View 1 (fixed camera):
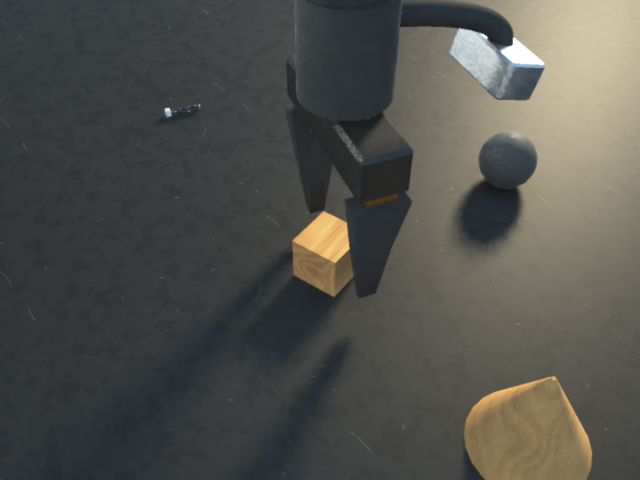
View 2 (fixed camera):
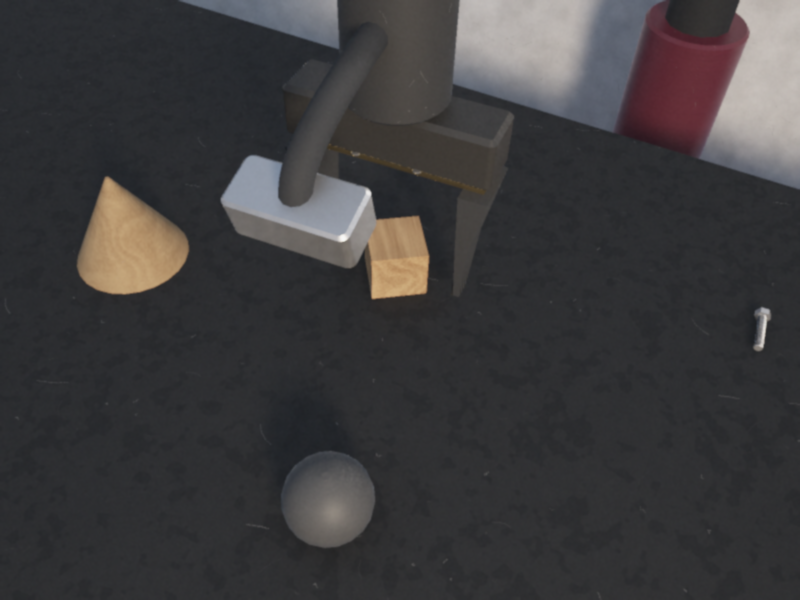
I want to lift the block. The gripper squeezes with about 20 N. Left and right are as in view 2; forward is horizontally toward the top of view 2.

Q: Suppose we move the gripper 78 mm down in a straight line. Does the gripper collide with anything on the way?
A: Yes.
